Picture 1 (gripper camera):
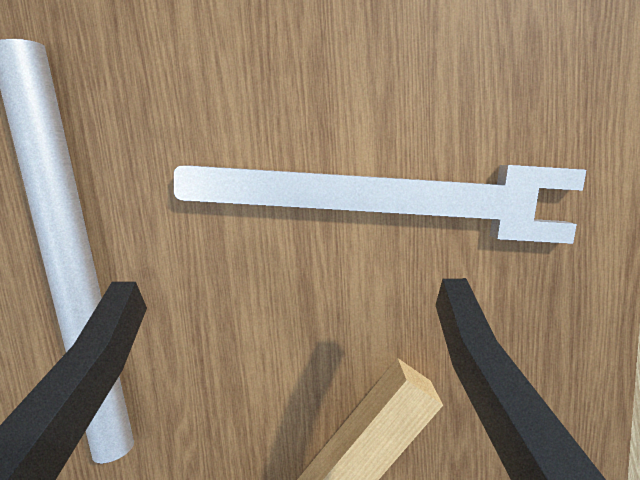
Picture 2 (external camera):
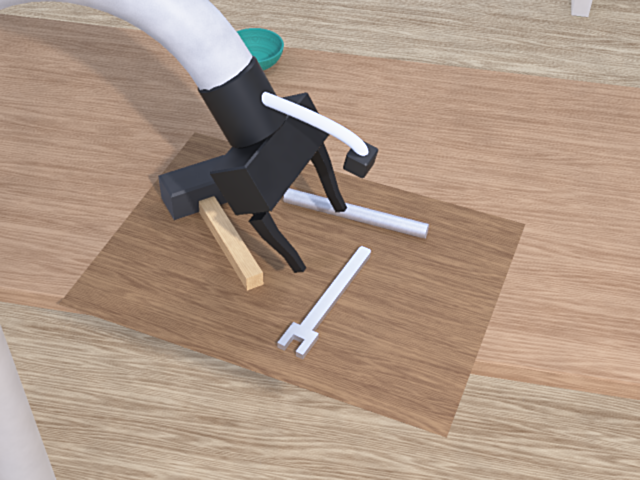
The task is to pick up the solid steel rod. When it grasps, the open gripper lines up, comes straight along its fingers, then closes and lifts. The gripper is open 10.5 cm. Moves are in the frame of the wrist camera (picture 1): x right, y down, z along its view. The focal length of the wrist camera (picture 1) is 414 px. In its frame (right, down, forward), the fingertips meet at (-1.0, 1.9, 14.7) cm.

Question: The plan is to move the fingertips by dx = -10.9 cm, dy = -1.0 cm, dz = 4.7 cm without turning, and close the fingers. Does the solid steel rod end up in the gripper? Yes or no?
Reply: Yes

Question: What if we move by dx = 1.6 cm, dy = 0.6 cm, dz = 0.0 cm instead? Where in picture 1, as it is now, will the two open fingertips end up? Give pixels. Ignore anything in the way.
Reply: (186, 311) and (483, 308)

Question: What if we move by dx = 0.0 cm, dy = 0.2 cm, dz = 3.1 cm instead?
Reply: (173, 289) and (417, 287)

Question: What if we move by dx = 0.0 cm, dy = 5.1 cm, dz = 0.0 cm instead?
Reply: (141, 440) and (438, 437)
